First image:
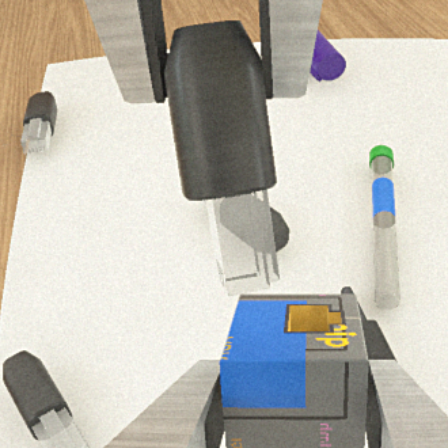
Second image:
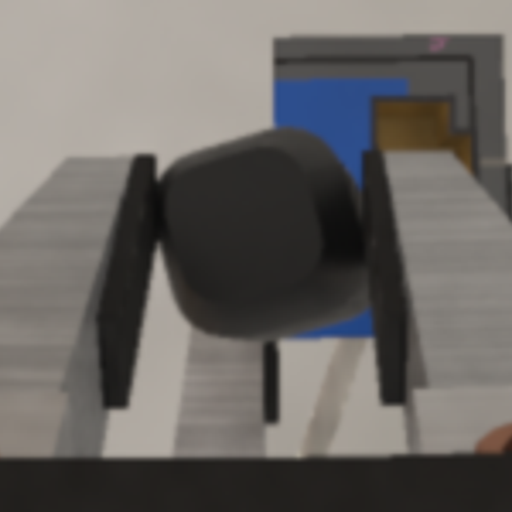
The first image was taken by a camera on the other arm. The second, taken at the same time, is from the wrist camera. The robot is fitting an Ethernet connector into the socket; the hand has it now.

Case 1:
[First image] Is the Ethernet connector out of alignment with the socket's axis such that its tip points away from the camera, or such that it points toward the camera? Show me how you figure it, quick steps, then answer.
If it were straight, the Ethernet connector would be seen about 71° from end-on
It's seen about 75° from end-on
Its back end leans 75 - 71 = 4° away from the camera, so its tip points toward the camera
Final answer: toward
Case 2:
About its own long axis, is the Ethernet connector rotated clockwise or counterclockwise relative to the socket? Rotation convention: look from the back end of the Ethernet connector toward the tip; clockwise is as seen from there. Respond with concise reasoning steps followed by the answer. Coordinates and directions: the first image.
Across its tip, its midline runs from x=216, y=289 to x=270, y=278
Matched to the socket, that would run from x=216, y=287 to x=270, y=280
So it's rolled about 15° counterclockwise
Final answer: counterclockwise
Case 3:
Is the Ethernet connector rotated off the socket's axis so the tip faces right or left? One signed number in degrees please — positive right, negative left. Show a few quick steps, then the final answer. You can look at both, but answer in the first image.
Tip at x=243, y=283
30 mm back along its center line: x=215, y=95
If it were straight, that would be at x=238, y=93
The difference has a component of 23.7 px left
At about 6.68 px/mm, that's 23.7 / 6.68 = 3.5 mm
Its back end leans asin(3.5 / 30) = 7° that way, so its tip points right
Final answer: +7
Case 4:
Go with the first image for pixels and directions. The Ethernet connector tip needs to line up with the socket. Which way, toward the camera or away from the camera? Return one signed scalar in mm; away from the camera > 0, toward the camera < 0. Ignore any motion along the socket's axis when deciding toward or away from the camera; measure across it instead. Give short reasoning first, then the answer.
Tip at x=243, y=283, socket at x=308, y=317
Gap along the axis ≈ 9.9 mm
Pushed straight in, it lands at x=245, y=340
Its miss has a component of 21.1 px toward the camera
Scale that way ≈ 2.29 px/mm
Offset = 21.1 / 2.29 = 9.2 mm
Final answer: +9.2
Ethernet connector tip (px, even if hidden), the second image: x=312, y=263
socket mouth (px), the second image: x=414, y=163
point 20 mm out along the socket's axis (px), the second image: x=430, y=146
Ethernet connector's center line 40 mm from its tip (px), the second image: x=244, y=225
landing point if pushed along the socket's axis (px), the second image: x=311, y=264
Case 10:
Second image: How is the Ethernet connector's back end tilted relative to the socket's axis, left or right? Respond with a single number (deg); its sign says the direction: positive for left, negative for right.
+7
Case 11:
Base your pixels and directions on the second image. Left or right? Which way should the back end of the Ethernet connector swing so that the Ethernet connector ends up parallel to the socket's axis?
right
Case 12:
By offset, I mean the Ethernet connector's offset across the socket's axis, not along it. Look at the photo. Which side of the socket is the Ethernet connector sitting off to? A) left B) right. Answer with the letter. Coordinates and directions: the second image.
A
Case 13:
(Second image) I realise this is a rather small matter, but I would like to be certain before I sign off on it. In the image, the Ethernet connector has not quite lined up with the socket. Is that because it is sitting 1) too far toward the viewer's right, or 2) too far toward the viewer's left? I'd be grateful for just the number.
2
